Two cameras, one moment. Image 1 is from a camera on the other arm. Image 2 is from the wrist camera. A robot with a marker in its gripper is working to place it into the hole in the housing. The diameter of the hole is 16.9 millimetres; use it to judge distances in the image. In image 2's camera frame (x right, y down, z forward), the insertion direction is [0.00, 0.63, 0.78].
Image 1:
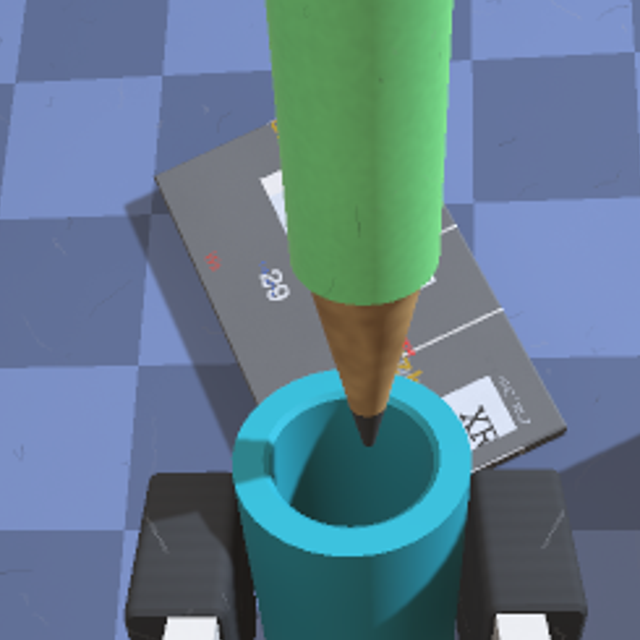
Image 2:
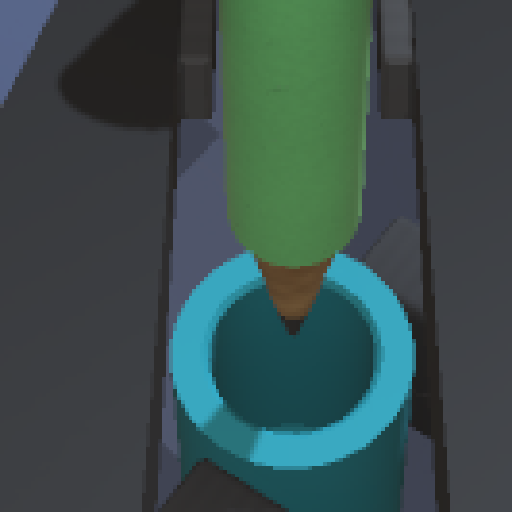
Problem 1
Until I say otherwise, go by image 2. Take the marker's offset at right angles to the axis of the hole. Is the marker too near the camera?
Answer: No
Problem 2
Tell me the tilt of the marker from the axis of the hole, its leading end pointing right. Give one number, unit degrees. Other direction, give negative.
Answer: 0
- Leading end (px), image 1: [368, 442]
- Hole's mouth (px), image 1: [351, 455]
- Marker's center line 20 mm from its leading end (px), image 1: [365, 298]
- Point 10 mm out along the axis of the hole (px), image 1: [348, 389]
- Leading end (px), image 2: [293, 330]
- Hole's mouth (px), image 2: [292, 352]
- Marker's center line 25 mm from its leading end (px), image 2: [294, 206]
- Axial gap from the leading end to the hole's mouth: 1 mm
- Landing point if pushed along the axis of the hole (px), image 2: [293, 333]
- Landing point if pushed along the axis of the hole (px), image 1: [368, 445]
